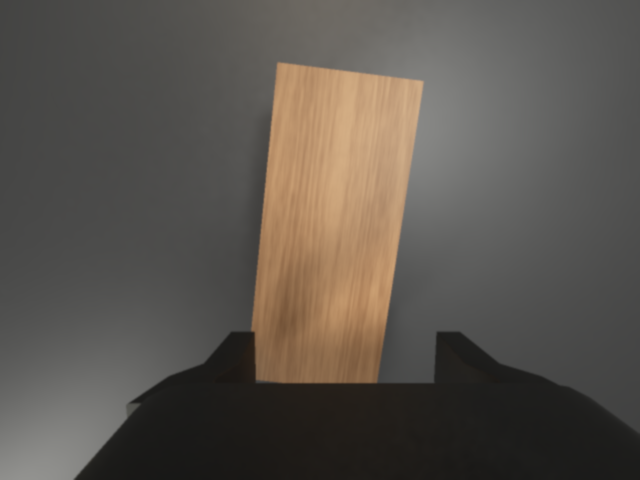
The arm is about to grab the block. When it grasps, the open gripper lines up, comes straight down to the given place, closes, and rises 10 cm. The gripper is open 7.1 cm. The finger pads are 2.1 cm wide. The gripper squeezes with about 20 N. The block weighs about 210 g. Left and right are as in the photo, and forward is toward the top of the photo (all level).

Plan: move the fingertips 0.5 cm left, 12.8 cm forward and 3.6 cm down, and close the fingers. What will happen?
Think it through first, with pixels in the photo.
Open fingertips: (252, 52) and (407, 52)
Their height above the table: 2.2 cm
Way in: clear.
Between the pads: nothing. They close 0.4 cm to the side of it.
Answer: The fingers miss it, and close on air.

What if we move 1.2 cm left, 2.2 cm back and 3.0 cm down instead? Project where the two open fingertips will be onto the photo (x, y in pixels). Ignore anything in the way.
(244, 368) and (386, 368)

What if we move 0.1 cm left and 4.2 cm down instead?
(269, 317) and (404, 317)

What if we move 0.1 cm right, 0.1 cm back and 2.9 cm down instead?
(269, 329) and (415, 329)

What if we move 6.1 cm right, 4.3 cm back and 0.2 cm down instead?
(405, 450) and (575, 451)

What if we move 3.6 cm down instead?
(269, 321) and (409, 321)

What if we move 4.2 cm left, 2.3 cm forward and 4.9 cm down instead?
(194, 271) and (325, 271)
